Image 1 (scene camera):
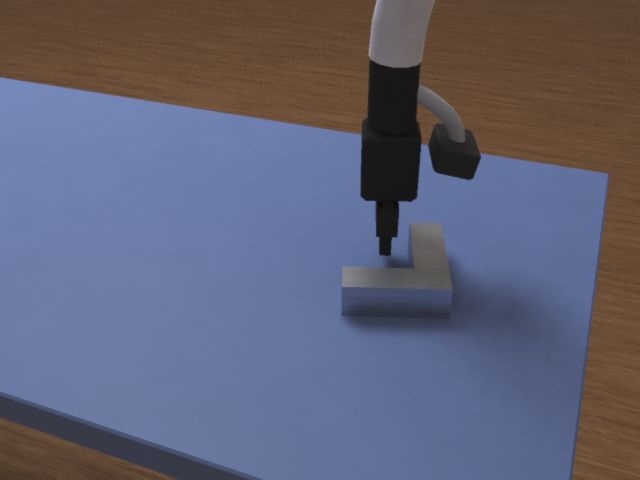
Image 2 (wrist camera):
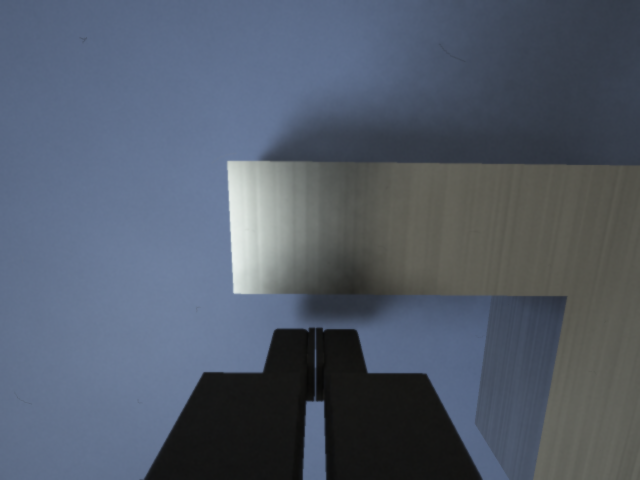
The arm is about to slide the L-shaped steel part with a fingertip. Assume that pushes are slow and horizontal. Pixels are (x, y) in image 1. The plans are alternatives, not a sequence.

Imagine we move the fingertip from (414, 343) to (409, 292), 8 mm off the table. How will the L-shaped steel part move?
It slides along with almost no turn.

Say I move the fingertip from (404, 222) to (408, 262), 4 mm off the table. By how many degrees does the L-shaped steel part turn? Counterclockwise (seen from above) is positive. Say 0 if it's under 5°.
0

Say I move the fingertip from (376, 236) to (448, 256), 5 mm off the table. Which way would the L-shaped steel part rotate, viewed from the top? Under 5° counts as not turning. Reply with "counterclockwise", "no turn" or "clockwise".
clockwise

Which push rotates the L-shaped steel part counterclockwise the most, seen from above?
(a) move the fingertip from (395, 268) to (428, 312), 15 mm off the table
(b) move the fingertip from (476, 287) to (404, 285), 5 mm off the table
(a)

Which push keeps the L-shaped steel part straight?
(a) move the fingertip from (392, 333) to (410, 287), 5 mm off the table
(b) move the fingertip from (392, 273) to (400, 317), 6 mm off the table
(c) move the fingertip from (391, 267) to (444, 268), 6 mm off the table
(a)

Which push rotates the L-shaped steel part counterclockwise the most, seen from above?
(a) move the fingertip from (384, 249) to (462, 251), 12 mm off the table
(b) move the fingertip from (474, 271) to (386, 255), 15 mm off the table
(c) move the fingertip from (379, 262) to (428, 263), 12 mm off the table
(b)
